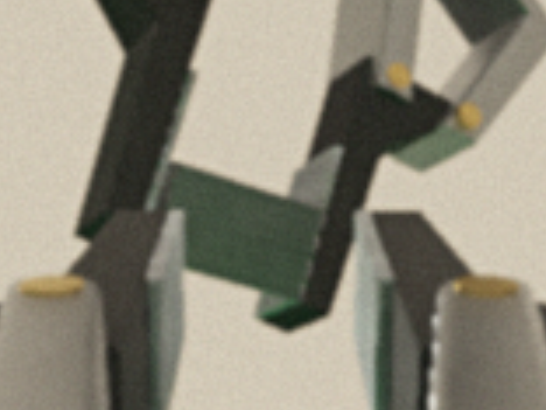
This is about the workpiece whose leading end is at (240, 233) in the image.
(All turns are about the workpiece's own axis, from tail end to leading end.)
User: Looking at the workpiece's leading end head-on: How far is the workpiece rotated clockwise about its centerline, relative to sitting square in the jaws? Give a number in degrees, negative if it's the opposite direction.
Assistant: -8
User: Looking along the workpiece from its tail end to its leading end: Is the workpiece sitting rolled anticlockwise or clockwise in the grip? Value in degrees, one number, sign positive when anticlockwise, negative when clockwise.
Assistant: -8
